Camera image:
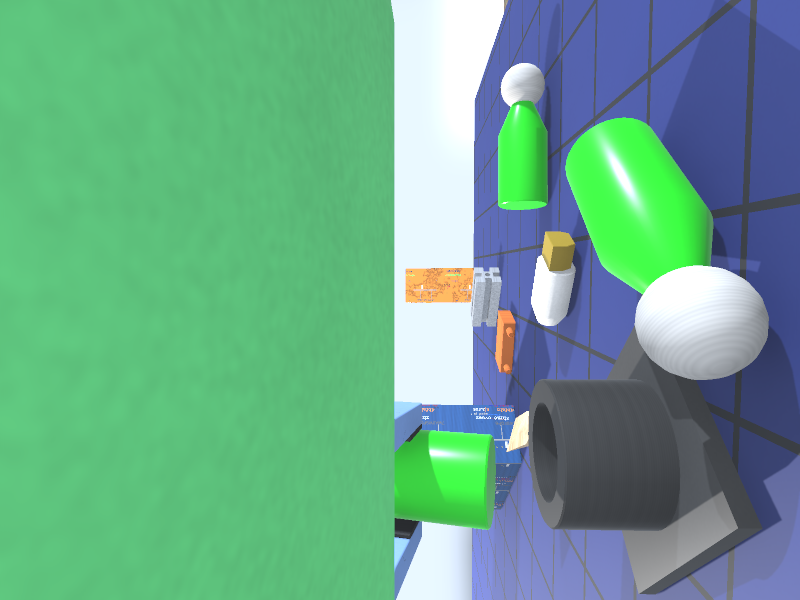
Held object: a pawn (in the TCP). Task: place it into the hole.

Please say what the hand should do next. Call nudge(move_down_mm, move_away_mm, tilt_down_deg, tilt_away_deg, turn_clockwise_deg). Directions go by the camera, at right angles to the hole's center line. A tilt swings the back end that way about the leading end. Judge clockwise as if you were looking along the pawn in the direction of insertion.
nudge(-8.0, 0.2, 4, -14, 0)

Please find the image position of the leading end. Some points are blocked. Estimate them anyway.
(491, 481)

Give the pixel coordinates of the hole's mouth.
(543, 451)

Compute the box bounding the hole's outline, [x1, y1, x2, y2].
[532, 402, 557, 502]

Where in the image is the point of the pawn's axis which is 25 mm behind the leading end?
(403, 472)

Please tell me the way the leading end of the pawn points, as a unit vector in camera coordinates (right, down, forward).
[0.96, -0.01, -0.29]

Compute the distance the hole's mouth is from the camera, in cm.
14.7 cm

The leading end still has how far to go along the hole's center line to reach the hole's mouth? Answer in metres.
0.0149 m

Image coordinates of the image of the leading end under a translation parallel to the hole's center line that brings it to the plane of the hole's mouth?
(546, 481)
